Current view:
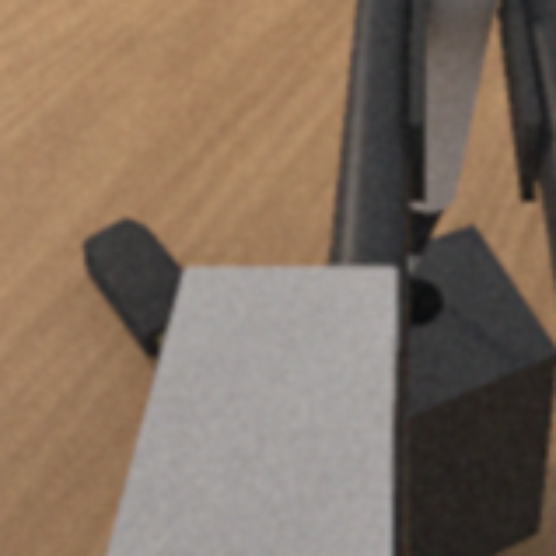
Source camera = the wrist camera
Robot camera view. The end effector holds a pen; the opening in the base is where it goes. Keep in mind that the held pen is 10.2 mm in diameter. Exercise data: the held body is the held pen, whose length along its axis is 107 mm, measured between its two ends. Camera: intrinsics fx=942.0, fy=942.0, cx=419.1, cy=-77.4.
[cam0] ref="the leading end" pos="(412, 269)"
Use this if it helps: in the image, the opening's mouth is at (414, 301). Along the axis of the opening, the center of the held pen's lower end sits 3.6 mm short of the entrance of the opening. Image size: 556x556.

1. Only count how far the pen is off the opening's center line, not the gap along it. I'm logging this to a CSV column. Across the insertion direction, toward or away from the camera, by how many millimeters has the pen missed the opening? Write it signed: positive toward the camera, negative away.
-4.2

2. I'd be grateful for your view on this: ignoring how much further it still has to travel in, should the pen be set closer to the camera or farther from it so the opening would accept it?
closer

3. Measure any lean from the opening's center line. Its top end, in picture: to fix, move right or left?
left

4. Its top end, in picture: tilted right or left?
right

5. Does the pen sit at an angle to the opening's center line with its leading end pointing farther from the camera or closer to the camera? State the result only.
farther
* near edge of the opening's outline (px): (414, 327)
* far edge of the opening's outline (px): (414, 278)
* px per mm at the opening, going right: 5.5
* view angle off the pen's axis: 35°
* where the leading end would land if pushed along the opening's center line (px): (412, 283)
